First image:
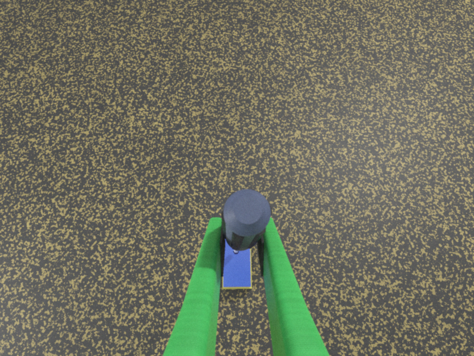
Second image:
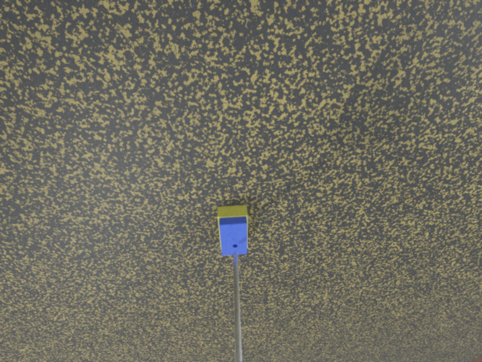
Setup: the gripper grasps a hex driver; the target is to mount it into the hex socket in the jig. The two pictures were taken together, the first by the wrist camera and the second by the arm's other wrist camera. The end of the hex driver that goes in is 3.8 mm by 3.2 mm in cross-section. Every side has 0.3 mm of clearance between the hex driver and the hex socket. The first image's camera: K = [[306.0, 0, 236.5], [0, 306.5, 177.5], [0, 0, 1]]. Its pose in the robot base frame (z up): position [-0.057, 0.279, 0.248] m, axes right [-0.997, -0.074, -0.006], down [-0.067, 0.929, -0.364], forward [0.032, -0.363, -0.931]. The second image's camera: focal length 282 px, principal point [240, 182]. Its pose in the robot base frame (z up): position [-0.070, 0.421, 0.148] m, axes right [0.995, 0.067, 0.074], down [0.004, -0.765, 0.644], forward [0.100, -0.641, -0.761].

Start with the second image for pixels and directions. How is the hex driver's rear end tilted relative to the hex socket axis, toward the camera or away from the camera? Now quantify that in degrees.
3° toward
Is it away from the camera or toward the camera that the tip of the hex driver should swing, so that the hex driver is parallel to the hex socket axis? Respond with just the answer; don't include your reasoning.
toward
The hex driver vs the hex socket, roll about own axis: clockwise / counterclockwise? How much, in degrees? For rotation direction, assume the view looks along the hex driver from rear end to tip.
Unclear from this view: probably between 21° clockwise and 25° counterclockwise. A closer look or another angle would help.
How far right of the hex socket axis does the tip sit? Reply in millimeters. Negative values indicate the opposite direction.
0
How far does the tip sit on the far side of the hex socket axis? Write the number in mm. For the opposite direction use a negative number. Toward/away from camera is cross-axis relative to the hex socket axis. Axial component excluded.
0
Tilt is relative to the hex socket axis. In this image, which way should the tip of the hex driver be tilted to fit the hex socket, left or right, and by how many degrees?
Left, 2 degrees
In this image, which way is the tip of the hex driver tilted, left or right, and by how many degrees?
Right, 2 degrees
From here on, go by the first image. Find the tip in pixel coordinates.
[236, 250]
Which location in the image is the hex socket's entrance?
[236, 251]
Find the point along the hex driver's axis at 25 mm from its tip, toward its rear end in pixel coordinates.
[237, 246]
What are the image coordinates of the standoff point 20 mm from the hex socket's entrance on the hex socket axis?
[235, 247]
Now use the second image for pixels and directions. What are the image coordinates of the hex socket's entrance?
[234, 246]
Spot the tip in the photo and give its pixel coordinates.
[235, 252]
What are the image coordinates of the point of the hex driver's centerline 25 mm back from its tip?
[236, 282]
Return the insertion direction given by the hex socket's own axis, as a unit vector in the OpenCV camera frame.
[-0.07, -0.64, 0.76]
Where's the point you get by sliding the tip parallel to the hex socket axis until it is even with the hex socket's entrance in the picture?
[234, 246]
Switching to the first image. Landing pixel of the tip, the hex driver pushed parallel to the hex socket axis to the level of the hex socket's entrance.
[236, 251]
